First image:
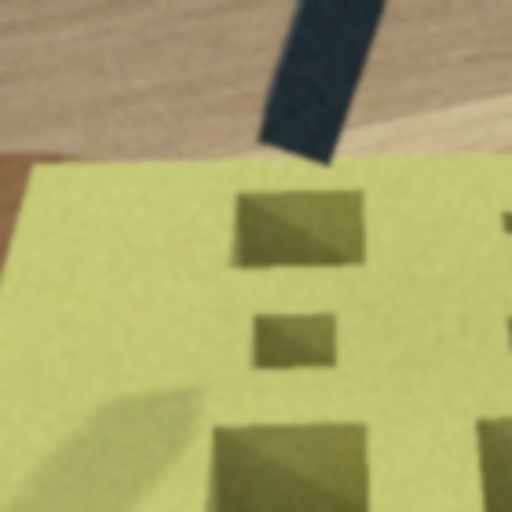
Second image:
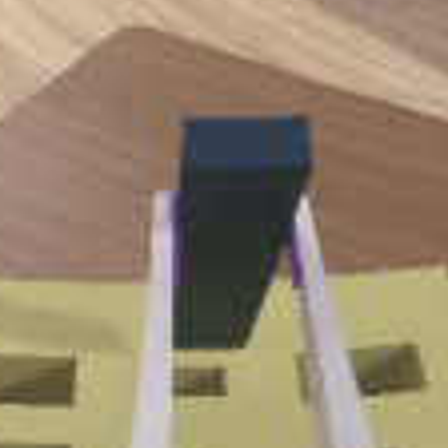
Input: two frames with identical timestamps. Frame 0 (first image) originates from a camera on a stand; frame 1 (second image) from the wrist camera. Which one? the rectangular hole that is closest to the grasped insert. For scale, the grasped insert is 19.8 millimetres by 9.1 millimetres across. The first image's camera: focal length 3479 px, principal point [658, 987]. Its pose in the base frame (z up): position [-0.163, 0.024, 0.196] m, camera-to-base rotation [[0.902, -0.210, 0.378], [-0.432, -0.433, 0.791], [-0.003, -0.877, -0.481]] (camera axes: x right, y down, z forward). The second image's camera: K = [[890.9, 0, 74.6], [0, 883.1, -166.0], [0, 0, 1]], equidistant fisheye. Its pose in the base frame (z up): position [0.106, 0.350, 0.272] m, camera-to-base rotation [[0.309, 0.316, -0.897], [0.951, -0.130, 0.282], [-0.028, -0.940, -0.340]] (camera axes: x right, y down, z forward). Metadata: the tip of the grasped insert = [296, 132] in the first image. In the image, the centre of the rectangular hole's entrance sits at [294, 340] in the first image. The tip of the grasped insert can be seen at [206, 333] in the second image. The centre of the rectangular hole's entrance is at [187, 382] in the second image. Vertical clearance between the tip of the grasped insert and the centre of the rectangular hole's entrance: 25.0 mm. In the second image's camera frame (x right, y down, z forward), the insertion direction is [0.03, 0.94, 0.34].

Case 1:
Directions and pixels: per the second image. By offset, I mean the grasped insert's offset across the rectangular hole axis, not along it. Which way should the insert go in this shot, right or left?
It should go left.
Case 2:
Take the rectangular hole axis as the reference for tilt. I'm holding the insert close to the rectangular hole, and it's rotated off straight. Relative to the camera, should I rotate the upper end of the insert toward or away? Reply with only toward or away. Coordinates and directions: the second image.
away
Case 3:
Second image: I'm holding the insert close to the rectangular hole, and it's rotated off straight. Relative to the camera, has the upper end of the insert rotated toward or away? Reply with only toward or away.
toward
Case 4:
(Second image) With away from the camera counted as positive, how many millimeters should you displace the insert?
1 mm
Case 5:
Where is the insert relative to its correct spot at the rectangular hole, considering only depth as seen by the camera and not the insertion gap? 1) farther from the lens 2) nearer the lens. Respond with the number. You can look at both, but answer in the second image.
2
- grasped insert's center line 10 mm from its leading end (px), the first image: [323, 54]
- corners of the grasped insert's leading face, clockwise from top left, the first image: [264, 97], [335, 123], [329, 168], [256, 142]
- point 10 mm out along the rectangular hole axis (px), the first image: [289, 261]
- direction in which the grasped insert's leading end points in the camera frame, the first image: [-0.36, 0.82, 0.44]
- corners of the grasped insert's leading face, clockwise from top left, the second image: [167, 317], [244, 316], [245, 349], [166, 350]
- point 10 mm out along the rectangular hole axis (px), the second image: [189, 362]
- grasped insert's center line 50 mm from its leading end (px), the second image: [221, 268]
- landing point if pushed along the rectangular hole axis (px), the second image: [200, 386]
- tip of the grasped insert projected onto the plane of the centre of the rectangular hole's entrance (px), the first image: [307, 332]
